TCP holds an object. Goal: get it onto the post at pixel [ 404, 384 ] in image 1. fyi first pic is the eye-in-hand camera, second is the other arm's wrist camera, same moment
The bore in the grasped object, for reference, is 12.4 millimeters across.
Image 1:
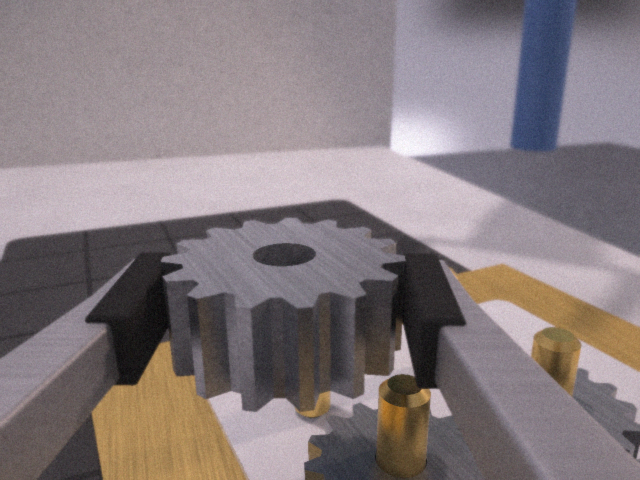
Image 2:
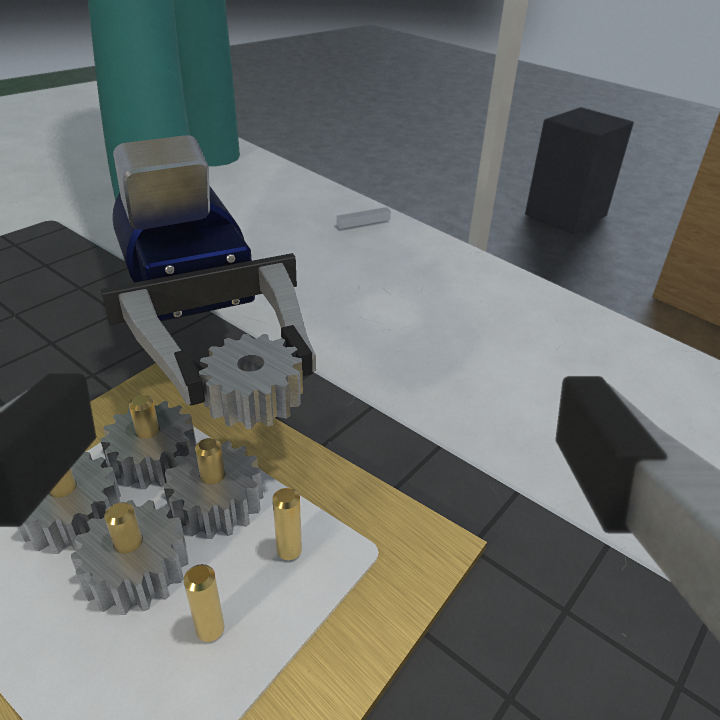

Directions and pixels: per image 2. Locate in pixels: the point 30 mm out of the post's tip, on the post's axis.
(199, 395)
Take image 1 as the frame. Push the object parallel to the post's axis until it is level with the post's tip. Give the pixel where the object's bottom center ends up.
(288, 404)
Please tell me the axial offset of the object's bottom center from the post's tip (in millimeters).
15.5 mm
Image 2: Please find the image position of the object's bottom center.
(253, 394)
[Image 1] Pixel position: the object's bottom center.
(286, 341)
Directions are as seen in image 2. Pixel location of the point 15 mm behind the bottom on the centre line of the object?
(251, 370)
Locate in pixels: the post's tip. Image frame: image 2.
(207, 444)
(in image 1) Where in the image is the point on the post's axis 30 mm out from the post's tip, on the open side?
(411, 262)
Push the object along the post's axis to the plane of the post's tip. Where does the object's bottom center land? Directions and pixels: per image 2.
(256, 418)
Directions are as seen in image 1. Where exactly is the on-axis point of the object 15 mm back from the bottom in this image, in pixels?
(284, 274)
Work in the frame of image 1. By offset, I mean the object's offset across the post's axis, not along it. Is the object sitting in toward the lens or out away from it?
in
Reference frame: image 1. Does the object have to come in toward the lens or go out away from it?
out
